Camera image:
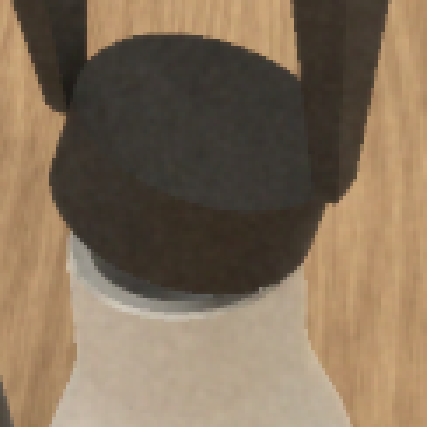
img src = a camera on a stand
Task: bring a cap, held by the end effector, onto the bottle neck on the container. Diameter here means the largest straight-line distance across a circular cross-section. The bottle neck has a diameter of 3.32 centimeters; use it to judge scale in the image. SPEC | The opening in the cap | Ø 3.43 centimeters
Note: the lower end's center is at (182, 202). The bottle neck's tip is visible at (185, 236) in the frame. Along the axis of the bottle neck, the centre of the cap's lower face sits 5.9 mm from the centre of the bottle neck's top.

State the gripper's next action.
Tilt the cap's top 18 degrees left, pivoting on its lower end. Then slide it straight on.
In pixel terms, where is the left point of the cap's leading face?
(48, 180)
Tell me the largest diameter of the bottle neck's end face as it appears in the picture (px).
227 px
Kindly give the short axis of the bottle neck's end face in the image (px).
146 px
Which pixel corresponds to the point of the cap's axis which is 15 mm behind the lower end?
(211, 120)
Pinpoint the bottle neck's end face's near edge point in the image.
(190, 312)
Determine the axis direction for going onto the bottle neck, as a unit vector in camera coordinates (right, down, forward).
[-0.01, 0.82, 0.57]
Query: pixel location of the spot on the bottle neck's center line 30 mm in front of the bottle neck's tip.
(174, 65)
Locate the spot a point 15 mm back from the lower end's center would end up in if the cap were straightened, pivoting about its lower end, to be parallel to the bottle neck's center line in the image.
(176, 117)
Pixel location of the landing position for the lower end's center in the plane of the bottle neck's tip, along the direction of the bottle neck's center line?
(184, 234)
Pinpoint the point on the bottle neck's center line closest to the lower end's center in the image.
(183, 204)
